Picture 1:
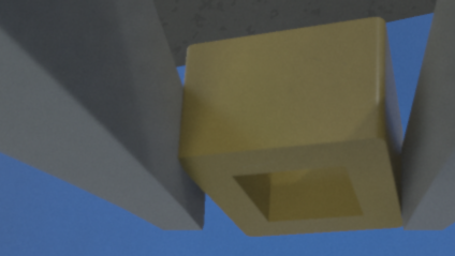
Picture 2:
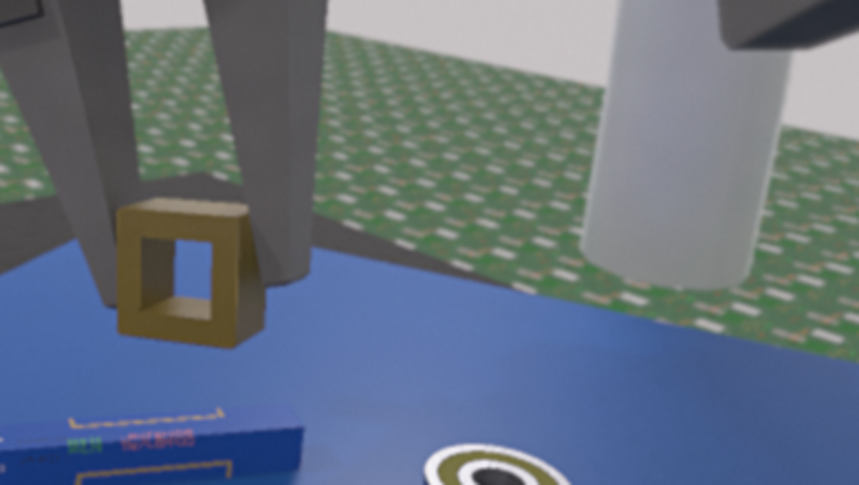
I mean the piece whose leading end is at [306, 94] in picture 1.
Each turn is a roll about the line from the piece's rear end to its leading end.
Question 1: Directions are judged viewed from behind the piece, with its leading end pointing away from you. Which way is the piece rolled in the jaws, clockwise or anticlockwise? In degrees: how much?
13° anticlockwise
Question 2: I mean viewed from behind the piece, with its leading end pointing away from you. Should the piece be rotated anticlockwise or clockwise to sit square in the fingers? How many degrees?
13° clockwise
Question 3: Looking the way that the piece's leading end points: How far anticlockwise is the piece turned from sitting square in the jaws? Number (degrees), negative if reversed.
13
